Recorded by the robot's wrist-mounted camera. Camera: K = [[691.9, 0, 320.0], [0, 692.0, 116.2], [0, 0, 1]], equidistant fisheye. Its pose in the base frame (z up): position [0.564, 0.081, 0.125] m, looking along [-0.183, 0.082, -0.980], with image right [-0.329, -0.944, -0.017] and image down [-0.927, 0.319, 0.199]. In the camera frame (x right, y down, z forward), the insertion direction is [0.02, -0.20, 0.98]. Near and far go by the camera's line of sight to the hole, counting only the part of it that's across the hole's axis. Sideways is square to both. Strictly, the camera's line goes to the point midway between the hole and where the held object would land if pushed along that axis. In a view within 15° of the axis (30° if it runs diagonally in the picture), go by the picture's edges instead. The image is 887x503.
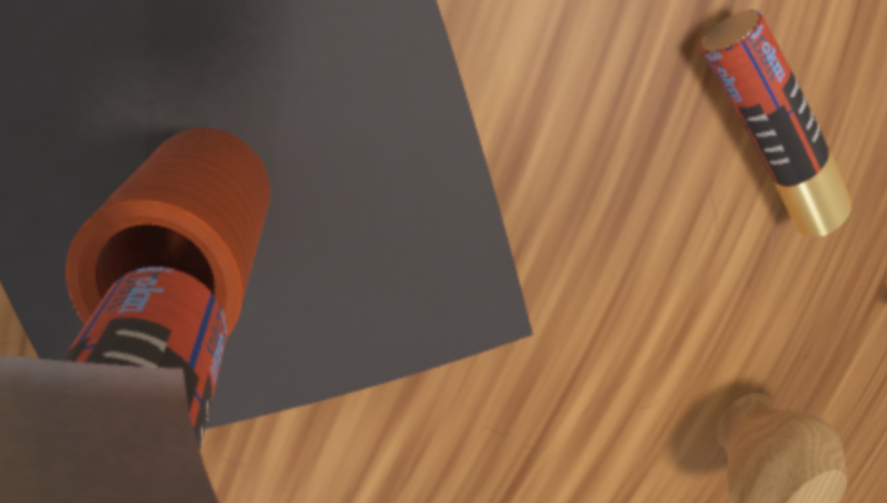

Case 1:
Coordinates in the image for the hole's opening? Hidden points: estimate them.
(150, 288)
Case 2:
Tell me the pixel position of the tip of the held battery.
(163, 325)
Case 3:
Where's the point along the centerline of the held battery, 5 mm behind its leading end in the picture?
(154, 345)
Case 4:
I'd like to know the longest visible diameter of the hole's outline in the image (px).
127 px
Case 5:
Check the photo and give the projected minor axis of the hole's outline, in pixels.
108 px
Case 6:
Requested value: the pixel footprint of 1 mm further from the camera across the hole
7.2
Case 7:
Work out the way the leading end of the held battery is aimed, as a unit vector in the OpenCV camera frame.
[-0.02, -0.15, 0.99]
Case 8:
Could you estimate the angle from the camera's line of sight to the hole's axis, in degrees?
30°
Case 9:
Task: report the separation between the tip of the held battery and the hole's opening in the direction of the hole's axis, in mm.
6.4 mm
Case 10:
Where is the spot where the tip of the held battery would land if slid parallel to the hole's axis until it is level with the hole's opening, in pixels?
(175, 299)
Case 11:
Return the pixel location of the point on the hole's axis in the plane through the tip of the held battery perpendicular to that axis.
(136, 312)
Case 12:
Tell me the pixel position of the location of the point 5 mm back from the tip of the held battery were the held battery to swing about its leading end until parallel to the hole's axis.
(152, 347)
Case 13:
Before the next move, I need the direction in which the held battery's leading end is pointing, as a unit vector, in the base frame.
[-0.03, 0.05, -1.00]
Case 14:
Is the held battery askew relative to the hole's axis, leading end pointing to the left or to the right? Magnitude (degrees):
left, 1°
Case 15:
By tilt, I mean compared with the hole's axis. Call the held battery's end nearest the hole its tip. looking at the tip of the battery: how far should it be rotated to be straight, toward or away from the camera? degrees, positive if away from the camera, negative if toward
-3°
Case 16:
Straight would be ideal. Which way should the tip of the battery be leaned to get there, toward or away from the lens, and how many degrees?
Toward the lens, 3°
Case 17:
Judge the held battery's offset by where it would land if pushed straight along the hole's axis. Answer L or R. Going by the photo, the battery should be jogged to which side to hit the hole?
L
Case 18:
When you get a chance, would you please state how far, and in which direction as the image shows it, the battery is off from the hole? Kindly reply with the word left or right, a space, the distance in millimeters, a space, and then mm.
right 3.2 mm
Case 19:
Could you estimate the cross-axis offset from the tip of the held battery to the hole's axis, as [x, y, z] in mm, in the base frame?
[2.3, 2.3, 0.0]
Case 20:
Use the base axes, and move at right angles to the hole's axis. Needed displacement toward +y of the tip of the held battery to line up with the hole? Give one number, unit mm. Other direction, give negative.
2.3
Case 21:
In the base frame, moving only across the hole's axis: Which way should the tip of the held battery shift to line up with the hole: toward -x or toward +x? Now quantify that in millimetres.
+x, 2.3 mm
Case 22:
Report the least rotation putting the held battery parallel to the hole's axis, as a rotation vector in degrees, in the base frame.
[-3, -2, 0]
